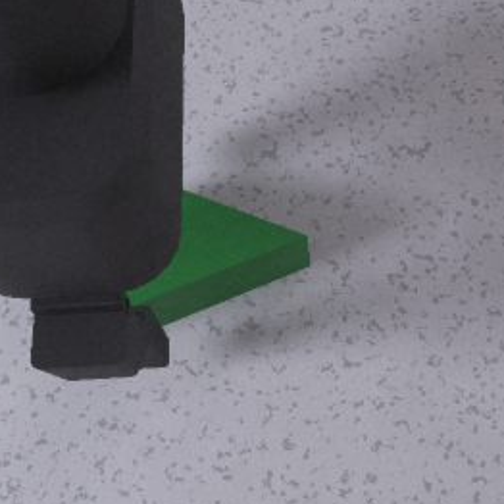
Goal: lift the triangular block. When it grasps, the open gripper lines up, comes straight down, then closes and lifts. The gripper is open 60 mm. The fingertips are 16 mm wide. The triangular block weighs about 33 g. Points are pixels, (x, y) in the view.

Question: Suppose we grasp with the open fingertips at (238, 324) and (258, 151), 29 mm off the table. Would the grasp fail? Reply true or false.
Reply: true
